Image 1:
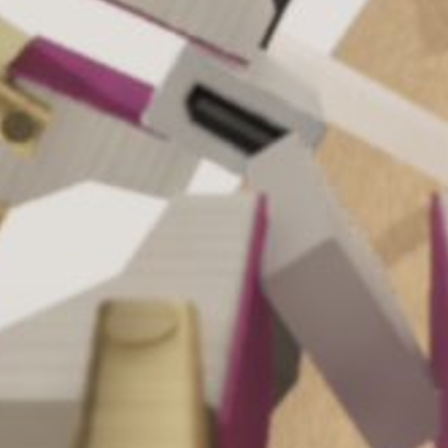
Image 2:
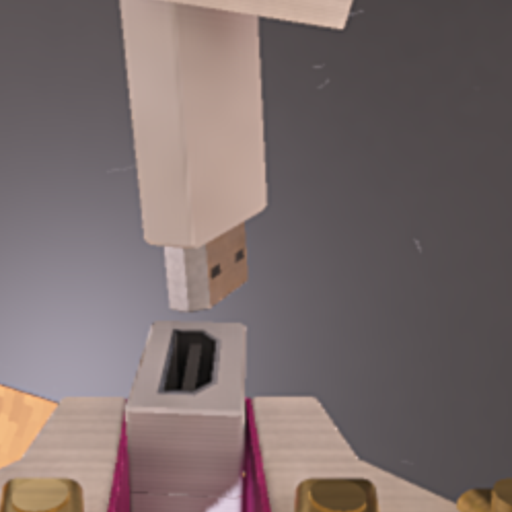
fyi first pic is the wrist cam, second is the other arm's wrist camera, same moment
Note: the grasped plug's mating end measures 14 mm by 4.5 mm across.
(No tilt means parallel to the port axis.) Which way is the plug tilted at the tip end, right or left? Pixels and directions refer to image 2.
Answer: Right
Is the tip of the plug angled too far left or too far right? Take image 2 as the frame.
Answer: Too far right
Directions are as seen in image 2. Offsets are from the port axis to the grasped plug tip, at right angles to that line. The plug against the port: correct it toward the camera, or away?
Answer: toward the camera
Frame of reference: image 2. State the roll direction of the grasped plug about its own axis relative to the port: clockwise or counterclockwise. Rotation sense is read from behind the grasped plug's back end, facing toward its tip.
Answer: clockwise
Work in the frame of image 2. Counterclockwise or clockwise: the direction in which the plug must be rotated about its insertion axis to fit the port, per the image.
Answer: counterclockwise
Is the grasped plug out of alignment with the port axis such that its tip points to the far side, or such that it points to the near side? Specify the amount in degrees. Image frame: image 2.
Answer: 0°
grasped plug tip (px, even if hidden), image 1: (307, 190)
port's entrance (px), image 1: (235, 125)
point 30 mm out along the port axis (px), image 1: (226, 207)
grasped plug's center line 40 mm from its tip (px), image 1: (348, 319)
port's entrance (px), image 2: (192, 359)
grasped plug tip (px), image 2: (214, 292)
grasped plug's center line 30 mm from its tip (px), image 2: (196, 51)
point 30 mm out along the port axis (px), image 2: (191, 93)
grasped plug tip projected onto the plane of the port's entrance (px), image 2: (214, 317)
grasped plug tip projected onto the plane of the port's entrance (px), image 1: (305, 181)
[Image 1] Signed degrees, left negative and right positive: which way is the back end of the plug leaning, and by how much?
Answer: +2°
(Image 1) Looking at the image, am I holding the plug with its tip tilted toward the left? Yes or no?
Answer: Yes
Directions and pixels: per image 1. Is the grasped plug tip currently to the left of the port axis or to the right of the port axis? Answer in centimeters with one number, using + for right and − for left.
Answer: 0.9
